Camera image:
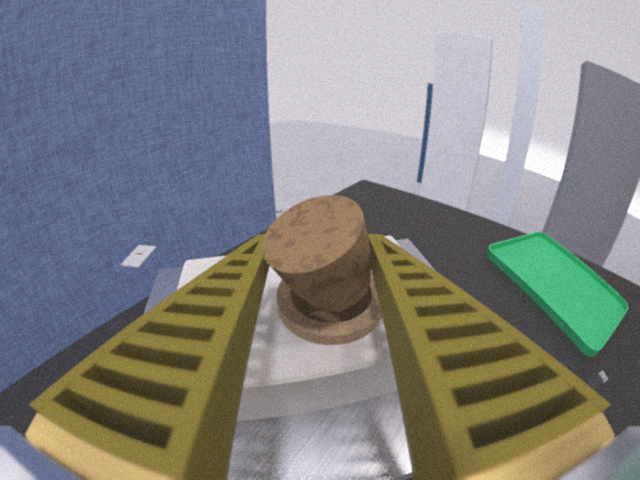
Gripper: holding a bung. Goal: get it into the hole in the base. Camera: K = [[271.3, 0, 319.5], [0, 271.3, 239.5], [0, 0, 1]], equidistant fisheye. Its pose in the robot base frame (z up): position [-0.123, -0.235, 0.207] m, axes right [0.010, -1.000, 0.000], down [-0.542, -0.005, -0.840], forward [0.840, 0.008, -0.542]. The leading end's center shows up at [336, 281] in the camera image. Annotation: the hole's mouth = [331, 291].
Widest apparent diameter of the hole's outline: 82 px
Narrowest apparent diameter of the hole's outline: 56 px
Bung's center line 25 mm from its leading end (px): [312, 233]
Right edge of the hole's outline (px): [371, 292]
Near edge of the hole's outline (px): [329, 322]
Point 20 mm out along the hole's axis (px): [332, 247]
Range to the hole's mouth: 10.3 cm
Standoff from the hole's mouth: 0.50 cm
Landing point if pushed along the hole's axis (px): [336, 291]
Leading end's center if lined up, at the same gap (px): [331, 281]
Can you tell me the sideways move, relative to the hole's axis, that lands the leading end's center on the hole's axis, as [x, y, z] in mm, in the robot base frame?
[-0.1, 1.9, 0.0]
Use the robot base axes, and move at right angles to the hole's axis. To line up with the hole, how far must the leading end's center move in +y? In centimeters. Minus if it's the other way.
0.19
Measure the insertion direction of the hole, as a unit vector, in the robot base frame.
[0.00, 0.00, -1.00]
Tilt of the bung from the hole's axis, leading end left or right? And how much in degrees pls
Right, 19°
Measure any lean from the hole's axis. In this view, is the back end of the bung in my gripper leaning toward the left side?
Yes
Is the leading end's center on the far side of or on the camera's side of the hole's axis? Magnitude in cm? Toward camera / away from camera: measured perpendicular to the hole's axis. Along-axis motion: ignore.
Far side, 0.03 cm
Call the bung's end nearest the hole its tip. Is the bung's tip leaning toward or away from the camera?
It's leaning away from the camera.
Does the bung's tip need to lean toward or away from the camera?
It needs to lean toward the camera.
